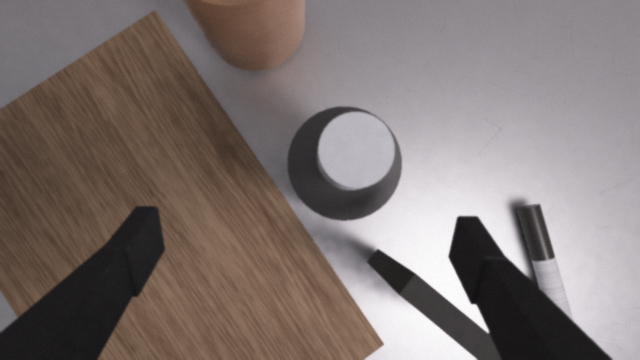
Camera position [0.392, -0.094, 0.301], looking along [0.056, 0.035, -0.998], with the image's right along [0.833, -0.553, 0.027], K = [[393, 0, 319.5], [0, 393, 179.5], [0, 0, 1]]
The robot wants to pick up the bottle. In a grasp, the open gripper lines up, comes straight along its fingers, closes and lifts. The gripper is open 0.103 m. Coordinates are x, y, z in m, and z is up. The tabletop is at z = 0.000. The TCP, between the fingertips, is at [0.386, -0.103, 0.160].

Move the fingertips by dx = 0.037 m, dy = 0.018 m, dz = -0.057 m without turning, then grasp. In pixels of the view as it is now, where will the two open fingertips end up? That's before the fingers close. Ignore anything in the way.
[247, 150] and [449, 156]

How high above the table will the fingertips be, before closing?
0.103 m

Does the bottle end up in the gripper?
Yes.

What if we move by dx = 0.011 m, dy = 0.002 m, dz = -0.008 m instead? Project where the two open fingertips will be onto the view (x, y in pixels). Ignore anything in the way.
[193, 207] and [466, 215]

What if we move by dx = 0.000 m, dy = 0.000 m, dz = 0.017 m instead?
[142, 232] and [470, 241]

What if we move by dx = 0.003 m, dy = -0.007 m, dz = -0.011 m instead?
[189, 239] and [458, 246]

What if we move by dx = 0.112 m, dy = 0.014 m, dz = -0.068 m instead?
[371, 85] and [557, 92]

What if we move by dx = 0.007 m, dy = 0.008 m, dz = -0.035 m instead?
[196, 199] and [426, 206]

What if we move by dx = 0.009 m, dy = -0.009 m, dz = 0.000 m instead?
[198, 236] and [486, 244]

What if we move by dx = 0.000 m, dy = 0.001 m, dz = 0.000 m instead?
[160, 225] and [449, 233]
